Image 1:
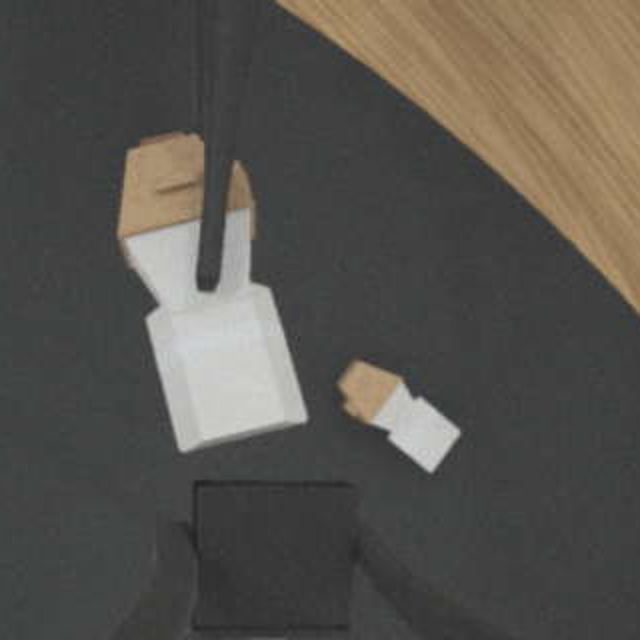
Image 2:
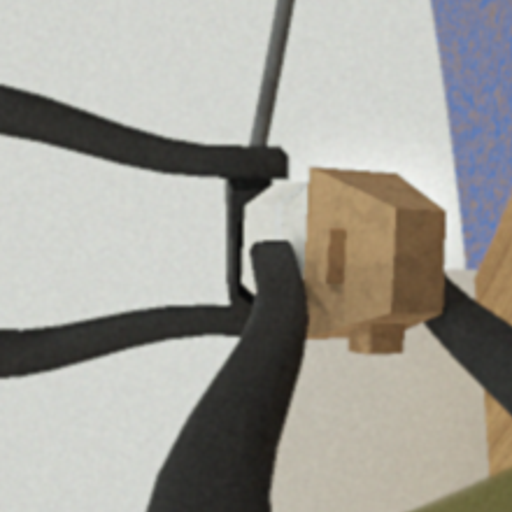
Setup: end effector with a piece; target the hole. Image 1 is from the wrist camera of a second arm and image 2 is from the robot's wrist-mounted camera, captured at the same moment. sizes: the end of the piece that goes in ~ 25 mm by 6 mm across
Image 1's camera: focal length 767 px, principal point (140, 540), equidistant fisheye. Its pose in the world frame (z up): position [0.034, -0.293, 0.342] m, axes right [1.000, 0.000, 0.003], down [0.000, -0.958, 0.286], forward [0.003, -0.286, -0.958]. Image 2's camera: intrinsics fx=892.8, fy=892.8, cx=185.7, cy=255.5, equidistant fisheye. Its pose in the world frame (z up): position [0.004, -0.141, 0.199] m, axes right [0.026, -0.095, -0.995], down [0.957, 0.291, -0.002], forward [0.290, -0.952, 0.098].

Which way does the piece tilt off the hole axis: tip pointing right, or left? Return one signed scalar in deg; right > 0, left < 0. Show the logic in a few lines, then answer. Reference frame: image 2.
Tip at (257, 245)
50 mm back along its center line: (374, 256)
If it were straight, that would be at (283, 338)
The difference has a component of 109.9 px right
At about 6.69 px/mm, that's 109.9 / 6.69 = 16.4 mm
Its tail end leans asin(16.4 / 50) = 19° that way, so its tip points left
Answer: -19

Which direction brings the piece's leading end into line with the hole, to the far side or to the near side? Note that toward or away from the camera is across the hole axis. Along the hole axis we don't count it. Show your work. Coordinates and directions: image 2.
Image 2: tip at (257, 245), hole at (254, 259)
Image 1: tip at (244, 434), hole at (274, 483)
Let g be the gap along the axis, d the offset away from image 2's camera, and s the offset to the right in image 2
s ≈ 1.3 mm
In image 2 it looks -2.7 mm out along the axis: 0.3 g + 0.95 d - 0.01 s = -2.7
In image 1 it looks 8.9 mm out along the axis: 0.99 g + 0.05 d + 0.11 s = 8.9
Solving: g = 9.1 mm, d = -5.7 mm
Answer: far side

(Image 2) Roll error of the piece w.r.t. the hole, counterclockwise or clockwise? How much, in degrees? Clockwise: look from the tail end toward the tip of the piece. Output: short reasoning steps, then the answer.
Across its tip, its midline runs from (254, 300) to (259, 189)
Matched to the hole, that would run from (260, 300) to (254, 189)
So it's rolled about 6° clockwise
Answer: clockwise, 6 degrees

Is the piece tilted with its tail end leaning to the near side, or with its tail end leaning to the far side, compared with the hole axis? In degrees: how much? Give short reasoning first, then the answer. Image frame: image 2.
Tip at (257, 245)
50 mm back along its center line: (374, 256)
If it were straight, that would be at (283, 338)
The difference has a component of 47.2 px to the near side
At about 6.26 px/mm, that's 47.2 / 6.26 = 7.5 mm
Its tail end leans asin(7.5 / 50) = 9° that way, so its tip points to the far side
Answer: near side, 9 degrees
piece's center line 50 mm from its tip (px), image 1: (179, 203)
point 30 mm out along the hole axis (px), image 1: (276, 322)
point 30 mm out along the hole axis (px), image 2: (266, 308)
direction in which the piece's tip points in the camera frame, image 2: [-0.28, -0.05, 0.96]
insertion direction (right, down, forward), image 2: [0.00, -0.29, 0.96]
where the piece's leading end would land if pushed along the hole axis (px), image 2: (253, 233)
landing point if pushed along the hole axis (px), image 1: (243, 483)
